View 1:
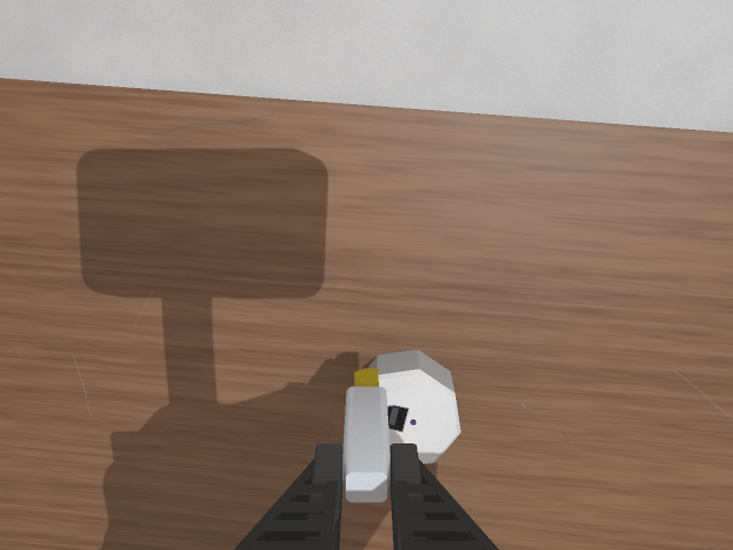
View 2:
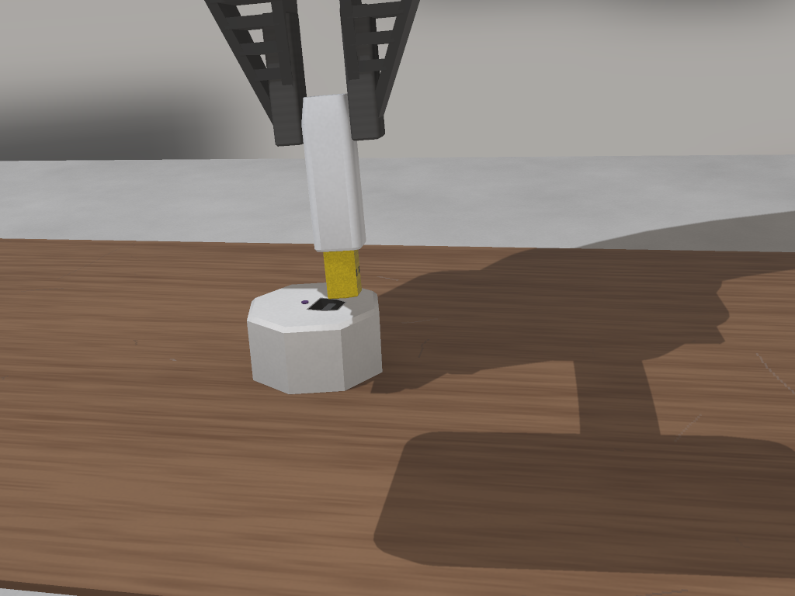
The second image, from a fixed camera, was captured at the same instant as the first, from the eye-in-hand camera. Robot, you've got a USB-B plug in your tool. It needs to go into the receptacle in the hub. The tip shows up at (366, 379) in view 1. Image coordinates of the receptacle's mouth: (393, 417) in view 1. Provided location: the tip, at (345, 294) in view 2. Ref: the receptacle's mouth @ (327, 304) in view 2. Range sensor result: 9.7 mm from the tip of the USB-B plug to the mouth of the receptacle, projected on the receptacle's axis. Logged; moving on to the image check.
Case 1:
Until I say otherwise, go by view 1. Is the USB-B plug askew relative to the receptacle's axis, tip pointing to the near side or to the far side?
near side

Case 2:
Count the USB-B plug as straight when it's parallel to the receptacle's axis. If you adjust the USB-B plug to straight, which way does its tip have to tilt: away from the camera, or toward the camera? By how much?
Away from the camera, 6 degrees

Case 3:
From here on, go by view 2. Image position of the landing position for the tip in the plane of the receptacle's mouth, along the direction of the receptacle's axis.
(347, 330)

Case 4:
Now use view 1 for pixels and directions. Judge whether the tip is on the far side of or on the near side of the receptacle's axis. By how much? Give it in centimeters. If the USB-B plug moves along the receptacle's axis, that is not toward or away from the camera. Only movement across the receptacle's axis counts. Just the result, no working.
1.76 cm to the near side

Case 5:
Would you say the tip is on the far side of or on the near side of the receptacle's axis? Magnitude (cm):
1.76 cm to the near side

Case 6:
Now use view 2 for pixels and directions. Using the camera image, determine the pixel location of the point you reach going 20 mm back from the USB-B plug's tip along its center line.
(337, 214)

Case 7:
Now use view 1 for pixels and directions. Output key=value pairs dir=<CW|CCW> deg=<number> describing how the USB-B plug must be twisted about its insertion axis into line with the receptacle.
dir=CW deg=12

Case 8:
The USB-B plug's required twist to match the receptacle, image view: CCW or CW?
CW

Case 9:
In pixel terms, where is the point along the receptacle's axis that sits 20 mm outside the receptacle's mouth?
(393, 450)

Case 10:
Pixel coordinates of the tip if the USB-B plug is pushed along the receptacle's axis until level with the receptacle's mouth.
(368, 366)

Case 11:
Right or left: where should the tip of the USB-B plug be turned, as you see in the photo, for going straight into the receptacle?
right

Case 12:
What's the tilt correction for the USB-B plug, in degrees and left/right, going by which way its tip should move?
3° right

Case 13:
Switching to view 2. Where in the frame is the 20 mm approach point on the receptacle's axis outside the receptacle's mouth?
(322, 233)

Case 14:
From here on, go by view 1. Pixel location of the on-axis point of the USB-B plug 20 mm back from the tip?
(366, 416)

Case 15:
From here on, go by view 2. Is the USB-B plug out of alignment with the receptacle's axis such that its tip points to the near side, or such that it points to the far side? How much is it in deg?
7 degrees to the near side

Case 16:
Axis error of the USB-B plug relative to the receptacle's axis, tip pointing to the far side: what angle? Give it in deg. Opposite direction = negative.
-7
